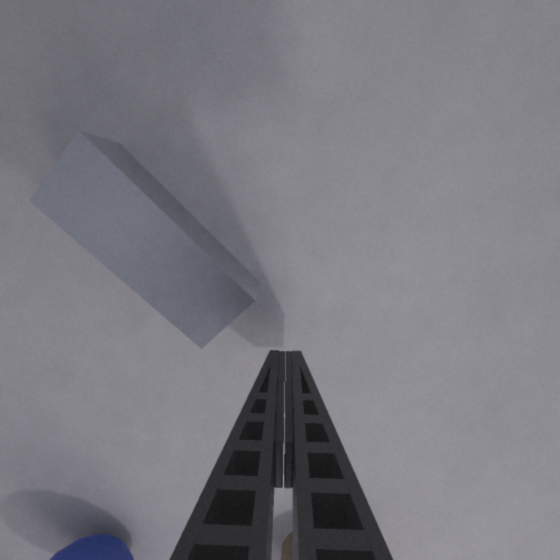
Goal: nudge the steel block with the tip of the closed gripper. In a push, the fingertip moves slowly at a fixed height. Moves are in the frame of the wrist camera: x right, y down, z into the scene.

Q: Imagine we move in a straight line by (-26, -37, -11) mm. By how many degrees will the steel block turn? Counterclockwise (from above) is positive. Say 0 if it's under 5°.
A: 11
